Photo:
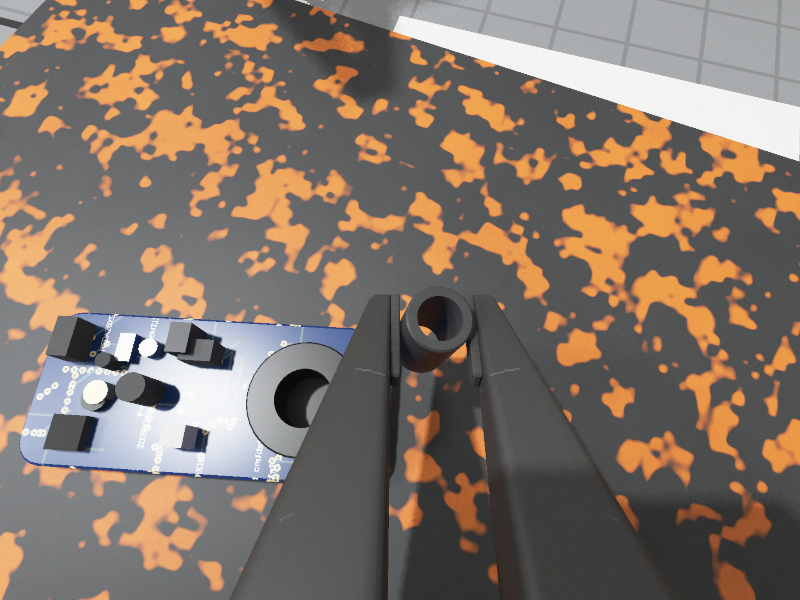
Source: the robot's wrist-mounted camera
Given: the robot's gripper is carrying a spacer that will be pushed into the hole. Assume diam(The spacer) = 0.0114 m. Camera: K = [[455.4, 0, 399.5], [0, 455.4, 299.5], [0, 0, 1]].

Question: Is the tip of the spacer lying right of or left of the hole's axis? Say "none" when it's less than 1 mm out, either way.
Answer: right

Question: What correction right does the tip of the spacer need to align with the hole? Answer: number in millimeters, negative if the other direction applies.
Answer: -24.0

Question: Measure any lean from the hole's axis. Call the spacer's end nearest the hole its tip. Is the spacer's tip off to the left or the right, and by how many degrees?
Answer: The left, 8.3°

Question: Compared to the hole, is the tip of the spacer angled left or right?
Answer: Left.

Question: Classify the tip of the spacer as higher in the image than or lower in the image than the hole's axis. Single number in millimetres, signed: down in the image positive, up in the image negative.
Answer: -9.7

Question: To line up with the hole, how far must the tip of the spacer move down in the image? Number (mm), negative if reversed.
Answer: 9.7

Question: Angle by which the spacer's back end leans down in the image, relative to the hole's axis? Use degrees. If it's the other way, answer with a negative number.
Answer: 0.2
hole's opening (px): (303, 397)
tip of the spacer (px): (419, 344)
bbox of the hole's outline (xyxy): [273, 368, 332, 428]
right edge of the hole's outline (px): (332, 397)
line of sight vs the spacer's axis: 17.7°
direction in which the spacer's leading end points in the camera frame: [-0.14, 0.33, 0.93]

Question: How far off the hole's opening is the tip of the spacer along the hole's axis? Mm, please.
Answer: Can't tell exactly when looking along the axis: probably 0 to 10 mm. A look from the side would help.
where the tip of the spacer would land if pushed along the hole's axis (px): (418, 352)
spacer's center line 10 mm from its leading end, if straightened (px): (422, 330)
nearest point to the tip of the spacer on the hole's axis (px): (296, 393)
